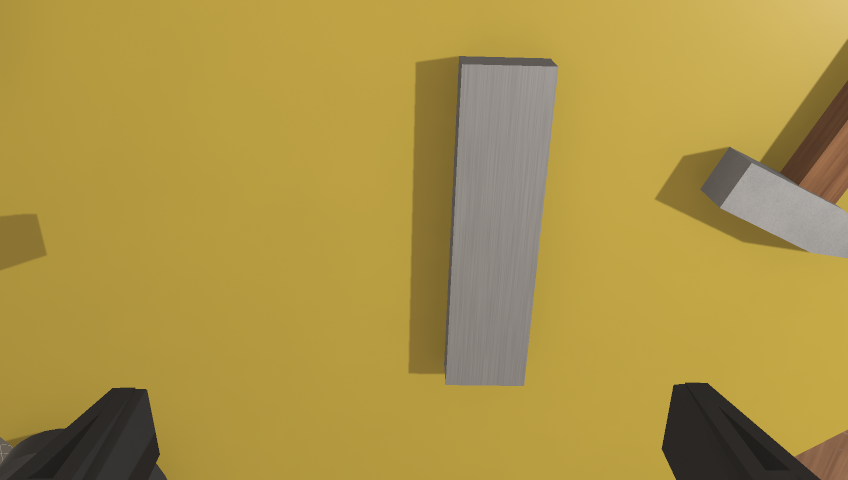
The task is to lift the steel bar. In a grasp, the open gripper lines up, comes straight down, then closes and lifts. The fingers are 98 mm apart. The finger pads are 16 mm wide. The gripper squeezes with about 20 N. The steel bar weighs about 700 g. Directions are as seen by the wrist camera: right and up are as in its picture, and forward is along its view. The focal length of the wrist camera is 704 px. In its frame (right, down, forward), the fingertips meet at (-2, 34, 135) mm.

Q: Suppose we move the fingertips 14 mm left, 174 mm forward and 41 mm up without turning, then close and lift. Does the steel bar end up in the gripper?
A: No

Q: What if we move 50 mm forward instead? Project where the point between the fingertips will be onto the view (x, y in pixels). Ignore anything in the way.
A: (415, 370)

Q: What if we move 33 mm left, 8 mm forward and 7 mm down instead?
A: (250, 444)

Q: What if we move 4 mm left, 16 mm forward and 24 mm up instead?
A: (396, 286)

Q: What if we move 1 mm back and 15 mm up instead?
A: (412, 340)

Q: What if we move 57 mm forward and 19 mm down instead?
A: (415, 435)

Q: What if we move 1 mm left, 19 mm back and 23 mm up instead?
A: (406, 306)
